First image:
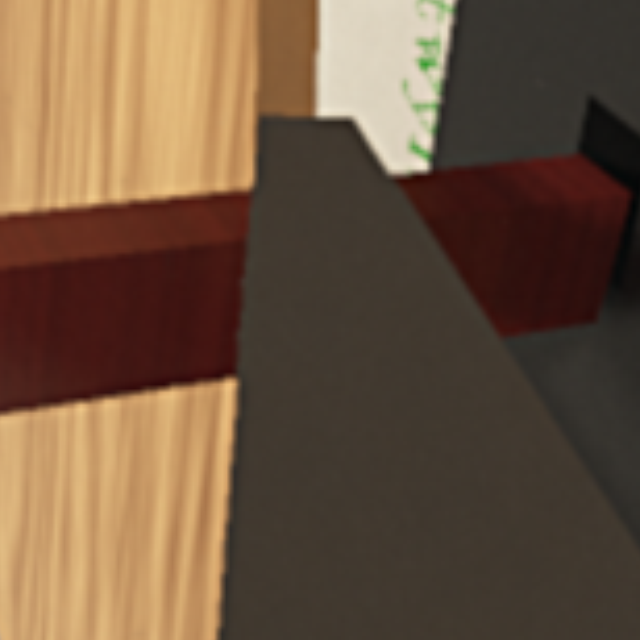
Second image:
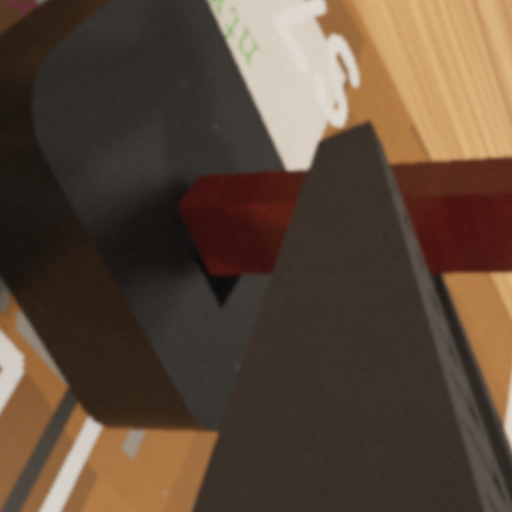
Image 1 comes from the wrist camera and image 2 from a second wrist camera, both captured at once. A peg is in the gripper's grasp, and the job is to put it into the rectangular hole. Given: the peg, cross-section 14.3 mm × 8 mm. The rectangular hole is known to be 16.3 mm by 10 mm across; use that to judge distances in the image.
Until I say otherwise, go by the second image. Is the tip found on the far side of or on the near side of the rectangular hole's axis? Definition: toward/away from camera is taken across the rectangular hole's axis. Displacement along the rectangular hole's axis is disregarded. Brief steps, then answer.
The second image: tip at [204, 224], rectangular hole at [214, 251]
The first image: tip at [587, 238], rectangular hole at [604, 191]
Let g be the gap along the axis, d the offset away from the second image's camera, and s the offset downward in the second image
s ≈ -4.4 mm
In the second image it looks -1.3 mm out along the axis: 0.81 g + 0.59 d + 0.01 s = -1.3
In the first image it looks 4.1 mm across the axis (down is positive): -0.97 d - 0.26 s = 4.1
Solving: g = 0.7 mm, d = -3.0 mm
Answer: near side
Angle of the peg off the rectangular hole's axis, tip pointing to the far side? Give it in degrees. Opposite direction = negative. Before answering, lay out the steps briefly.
If it were straight, the peg would be seen about 54° from end-on
It's seen about 56° from end-on
Its back end leans 56 - 54 = 2° to the far side, so its tip points to the near side
Answer: -2
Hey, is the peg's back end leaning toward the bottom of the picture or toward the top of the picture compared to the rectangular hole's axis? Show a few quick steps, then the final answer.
Tip at [204, 224]
30 mm back along its center line: [372, 219]
If it were straight, that would be at [366, 208]
The difference has a component of 11.3 px toward the bottom of the picture
At about 6.81 px/mm, that's 11.3 / 6.81 = 1.7 mm
Its back end leans asin(1.7 / 30) = 3° that way, so its tip points toward the top of the picture
Answer: down
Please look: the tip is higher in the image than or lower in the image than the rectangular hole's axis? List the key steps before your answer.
Tip at [204, 224], rectangular hole at [214, 251]
Gap along the axis ≈ 0.7 mm
Pushed straight in, it lands at [201, 225]
Its miss has a component of 27.3 px toward the top of the picture
Scale that way ≈ 6.14 px/mm
Offset = 27.3 / 6.14 = 4.4 mm
Answer: higher
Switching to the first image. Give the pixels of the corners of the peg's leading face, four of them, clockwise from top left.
[578, 154], [629, 194], [597, 323], [549, 279]
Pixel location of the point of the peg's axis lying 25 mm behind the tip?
[364, 267]
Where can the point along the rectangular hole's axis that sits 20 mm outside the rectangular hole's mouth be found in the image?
[425, 226]
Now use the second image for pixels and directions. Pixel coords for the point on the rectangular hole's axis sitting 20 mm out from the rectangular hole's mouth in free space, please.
[317, 242]
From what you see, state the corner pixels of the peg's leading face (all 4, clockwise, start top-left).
[198, 175], [229, 241], [210, 274], [177, 207]
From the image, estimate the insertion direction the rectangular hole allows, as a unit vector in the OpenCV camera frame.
[-0.85, 0.18, 0.49]
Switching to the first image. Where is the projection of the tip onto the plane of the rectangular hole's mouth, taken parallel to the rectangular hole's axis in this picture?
[593, 237]
